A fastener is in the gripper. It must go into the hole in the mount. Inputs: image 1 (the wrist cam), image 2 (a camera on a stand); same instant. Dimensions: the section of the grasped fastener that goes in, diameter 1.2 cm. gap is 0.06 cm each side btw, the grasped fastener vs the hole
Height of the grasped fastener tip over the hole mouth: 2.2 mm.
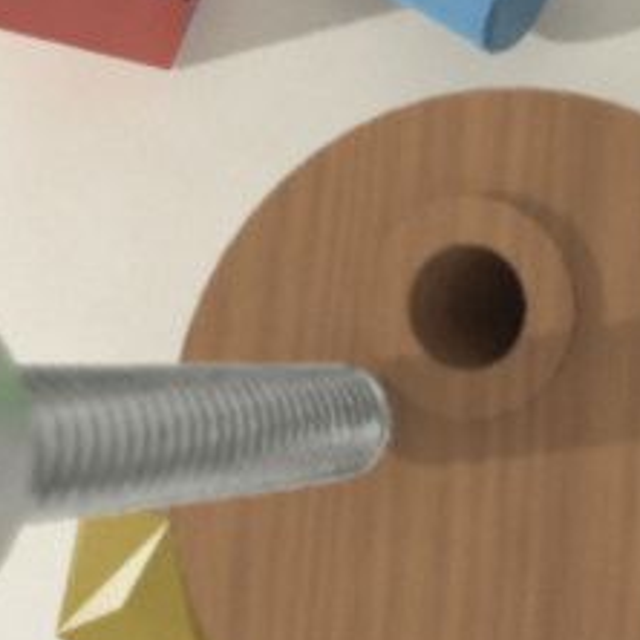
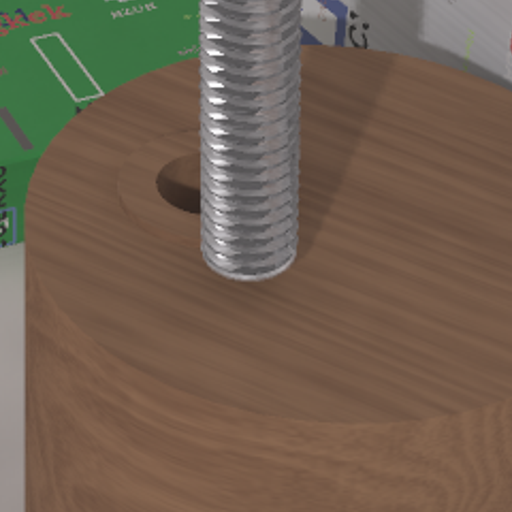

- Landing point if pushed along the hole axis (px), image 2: [248, 267]

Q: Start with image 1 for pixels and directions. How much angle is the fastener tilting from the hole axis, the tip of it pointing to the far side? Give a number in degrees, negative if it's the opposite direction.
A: -1

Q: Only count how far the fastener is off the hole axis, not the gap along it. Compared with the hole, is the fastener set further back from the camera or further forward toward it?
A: Further back
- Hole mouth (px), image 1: [466, 307]
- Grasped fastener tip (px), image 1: [341, 421]
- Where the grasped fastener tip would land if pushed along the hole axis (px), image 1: [350, 420]
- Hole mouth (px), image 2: [207, 183]
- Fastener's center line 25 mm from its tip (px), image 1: [214, 430]
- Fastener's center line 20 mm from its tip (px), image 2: [249, 121]
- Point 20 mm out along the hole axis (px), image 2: [214, 53]

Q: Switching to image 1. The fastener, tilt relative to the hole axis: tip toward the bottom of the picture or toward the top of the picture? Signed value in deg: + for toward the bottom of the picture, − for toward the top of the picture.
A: 3

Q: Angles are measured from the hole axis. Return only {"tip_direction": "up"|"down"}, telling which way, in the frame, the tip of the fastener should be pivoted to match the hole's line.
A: {"tip_direction": "up"}
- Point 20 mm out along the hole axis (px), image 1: [388, 309]

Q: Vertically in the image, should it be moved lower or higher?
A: Higher

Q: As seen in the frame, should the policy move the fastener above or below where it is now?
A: Above
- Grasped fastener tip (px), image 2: [249, 254]
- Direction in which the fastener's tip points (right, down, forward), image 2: [0.01, 0.74, 0.67]
